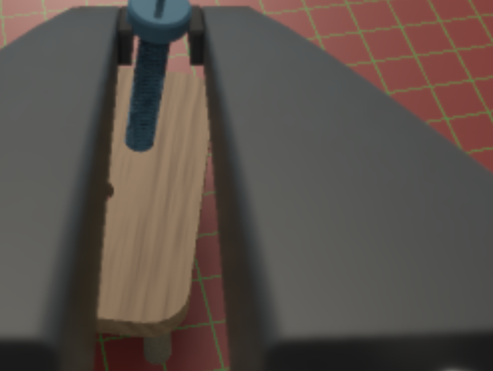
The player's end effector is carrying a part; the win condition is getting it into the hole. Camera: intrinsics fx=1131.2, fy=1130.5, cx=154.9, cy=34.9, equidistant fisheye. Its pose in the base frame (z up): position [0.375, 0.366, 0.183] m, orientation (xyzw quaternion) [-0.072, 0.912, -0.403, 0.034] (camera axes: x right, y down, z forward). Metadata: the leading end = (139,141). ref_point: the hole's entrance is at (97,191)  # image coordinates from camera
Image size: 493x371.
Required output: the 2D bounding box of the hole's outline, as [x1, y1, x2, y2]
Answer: [80, 178, 113, 203]

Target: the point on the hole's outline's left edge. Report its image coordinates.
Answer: (80,191)

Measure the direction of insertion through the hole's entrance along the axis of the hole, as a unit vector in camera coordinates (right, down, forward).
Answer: [0.00, 0.74, 0.67]

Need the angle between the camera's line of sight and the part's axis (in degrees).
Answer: 42

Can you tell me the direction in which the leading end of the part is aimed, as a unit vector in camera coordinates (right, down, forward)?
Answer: [-0.11, 0.73, 0.67]

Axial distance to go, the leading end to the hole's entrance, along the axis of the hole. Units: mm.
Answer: 28 mm

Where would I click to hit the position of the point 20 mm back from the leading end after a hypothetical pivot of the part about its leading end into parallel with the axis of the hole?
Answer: (137,52)

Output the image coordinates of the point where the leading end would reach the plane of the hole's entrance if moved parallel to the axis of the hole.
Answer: (141,244)

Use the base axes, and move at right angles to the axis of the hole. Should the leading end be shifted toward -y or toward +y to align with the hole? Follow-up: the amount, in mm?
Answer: 11 mm -y

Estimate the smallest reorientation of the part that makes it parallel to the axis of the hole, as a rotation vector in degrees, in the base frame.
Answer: [-1, 7, 0]

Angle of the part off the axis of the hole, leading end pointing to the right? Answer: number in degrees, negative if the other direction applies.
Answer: -7

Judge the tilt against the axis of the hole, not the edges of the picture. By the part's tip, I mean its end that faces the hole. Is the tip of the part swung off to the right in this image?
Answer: No.

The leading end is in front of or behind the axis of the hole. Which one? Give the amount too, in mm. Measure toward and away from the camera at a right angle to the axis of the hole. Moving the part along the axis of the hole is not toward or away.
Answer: 13 mm in front

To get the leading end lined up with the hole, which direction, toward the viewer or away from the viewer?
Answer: away

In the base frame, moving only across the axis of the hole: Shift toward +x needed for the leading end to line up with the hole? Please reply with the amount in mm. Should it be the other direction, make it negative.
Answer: 10

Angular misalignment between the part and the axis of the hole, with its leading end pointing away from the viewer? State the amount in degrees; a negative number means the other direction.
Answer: 1
